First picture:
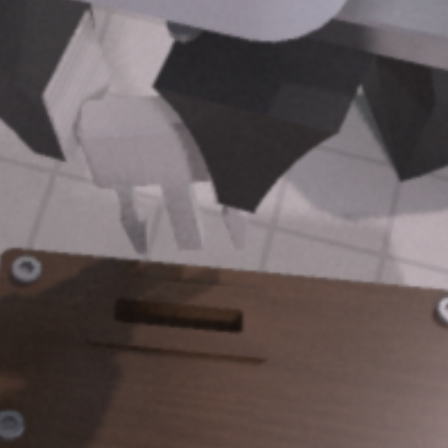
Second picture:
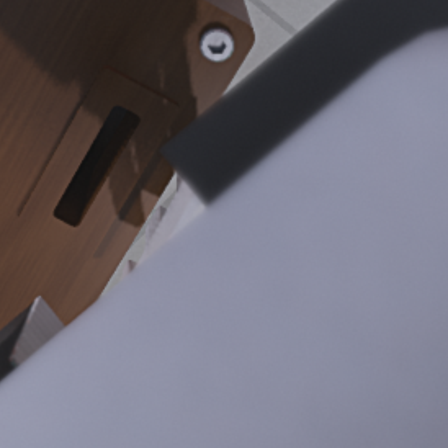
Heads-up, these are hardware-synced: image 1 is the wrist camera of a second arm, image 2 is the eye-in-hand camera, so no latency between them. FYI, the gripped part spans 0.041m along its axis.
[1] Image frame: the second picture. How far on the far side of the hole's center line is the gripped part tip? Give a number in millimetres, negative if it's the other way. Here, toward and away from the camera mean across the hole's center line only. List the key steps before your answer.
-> The second picture: tip at [163, 222], hole at [95, 167]
The first picture: tip at [191, 241], hole at [179, 315]
Let g be the gap along the axis, d the offset away from the second picture's camera, and s the offset to the right in the second picture
s ≈ 13.0 mm
In the second picture it looks 6.0 mm out along the axis: 0.45 g + 0.89 d - 0.1 s = 6.0
In the first picture it looks -0.6 mm across the axis (right is positive): 0.88 d - 0.47 s = -0.6
Solving: g = 3.8 mm, d = 6.3 mm
=> 6.3
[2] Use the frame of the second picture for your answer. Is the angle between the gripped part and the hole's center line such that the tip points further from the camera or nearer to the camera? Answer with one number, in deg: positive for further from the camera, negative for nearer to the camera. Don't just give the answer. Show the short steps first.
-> If it were straight, the gripped part would be seen about 30° from end-on
It's seen about 14° from end-on
Its tail end leans 30 - 14 = 16° nearer to the camera, so its tip points further from the camera
=> 16
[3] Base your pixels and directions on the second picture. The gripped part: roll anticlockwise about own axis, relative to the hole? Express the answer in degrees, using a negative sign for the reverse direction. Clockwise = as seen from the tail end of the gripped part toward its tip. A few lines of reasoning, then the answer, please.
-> Across its tip, its midline runs from [152, 216] to [174, 228]
Matched to the hole, that would run from [152, 216] to [174, 228]
So it's rolled about 0°
=> 0
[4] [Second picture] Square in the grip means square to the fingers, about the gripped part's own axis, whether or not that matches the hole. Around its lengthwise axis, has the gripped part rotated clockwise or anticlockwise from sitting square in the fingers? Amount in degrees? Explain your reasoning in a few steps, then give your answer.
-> Across its tip, its midline runs from [152, 216] to [174, 228]
Square in the fingers, that would run from [155, 212] to [171, 232]
So it's rolled about 21° anticlockwise
=> Anticlockwise, 21°
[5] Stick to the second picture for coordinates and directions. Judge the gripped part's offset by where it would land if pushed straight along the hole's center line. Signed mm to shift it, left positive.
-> 13.0 mm
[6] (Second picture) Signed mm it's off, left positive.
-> -13.0 mm
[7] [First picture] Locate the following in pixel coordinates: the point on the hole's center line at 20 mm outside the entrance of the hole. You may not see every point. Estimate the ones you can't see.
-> [193, 252]
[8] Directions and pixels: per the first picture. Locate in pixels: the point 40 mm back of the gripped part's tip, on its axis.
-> [158, 112]
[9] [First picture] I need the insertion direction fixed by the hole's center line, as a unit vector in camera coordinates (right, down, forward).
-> [-0.05, 0.40, 0.91]
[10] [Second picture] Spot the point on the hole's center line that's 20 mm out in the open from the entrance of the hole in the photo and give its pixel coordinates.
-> [80, 227]
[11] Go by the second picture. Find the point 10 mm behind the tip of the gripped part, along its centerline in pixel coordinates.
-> [164, 238]
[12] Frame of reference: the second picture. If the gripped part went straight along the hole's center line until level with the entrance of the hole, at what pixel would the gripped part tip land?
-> [164, 211]
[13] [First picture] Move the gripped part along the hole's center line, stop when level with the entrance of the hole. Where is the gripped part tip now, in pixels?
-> [189, 253]
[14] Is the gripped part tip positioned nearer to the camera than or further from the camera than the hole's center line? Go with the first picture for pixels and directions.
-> Further
